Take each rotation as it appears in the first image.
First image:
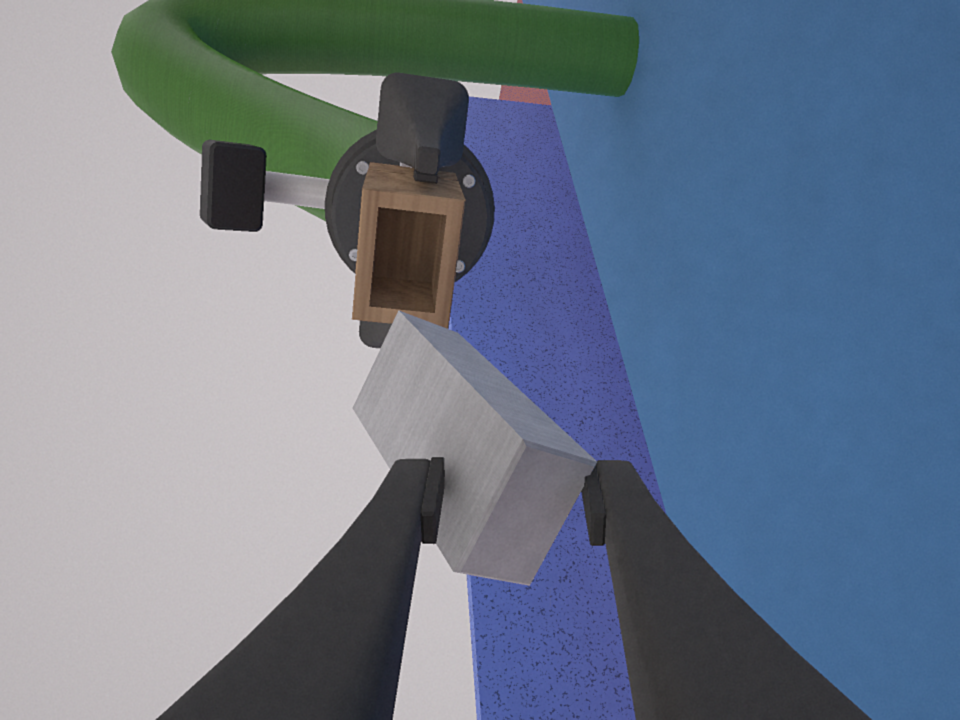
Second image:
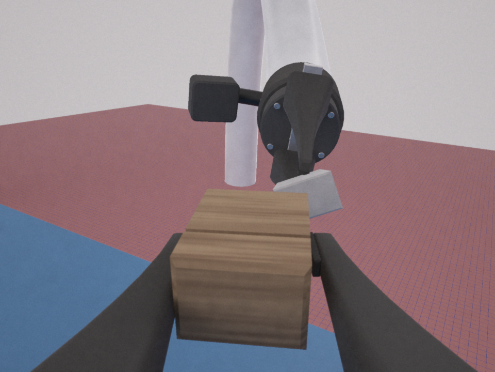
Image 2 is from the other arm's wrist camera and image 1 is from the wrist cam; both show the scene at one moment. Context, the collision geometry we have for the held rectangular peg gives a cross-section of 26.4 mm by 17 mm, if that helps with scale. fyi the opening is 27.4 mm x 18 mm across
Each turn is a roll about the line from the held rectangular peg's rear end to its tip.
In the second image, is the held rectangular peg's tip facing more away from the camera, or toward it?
toward

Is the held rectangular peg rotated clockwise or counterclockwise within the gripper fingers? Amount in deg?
30 deg clockwise
